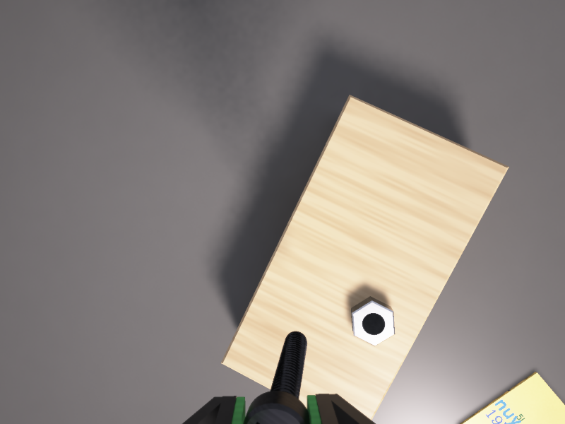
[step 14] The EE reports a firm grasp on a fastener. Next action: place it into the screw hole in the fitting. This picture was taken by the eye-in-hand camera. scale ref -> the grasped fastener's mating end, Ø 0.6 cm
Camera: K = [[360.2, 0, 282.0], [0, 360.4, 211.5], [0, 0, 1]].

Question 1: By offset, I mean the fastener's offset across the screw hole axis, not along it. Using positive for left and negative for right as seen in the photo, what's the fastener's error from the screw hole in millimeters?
+22.0 mm
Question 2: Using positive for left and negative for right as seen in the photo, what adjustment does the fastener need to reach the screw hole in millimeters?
-22.0 mm
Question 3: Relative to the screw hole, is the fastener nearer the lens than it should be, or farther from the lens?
Nearer
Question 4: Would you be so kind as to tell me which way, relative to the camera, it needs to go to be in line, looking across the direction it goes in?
Away from the camera
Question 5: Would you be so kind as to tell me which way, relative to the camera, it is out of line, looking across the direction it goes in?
Toward the camera
